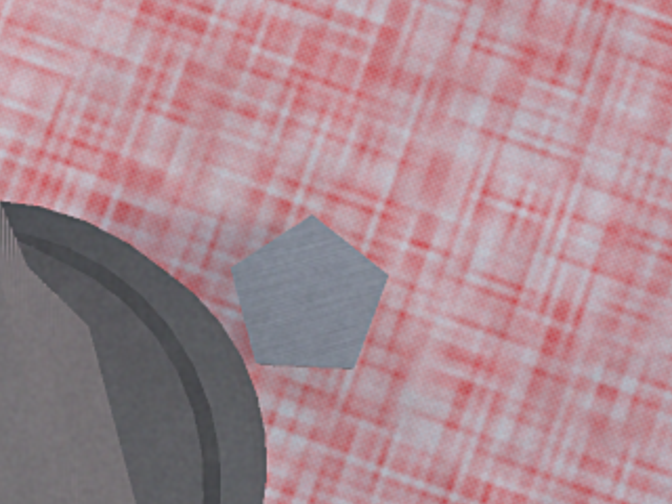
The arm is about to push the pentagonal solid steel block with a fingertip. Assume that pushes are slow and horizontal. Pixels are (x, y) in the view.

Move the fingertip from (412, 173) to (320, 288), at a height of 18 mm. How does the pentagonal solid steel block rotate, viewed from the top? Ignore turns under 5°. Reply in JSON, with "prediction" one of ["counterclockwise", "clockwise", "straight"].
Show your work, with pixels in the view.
In the view, it goes mostly down.
The center of mass is at (308, 302).
The push's line passes through the center of mass.
Pushing down, through the center of mass, slides it with almost no turn.
Answer: {"prediction": "straight"}
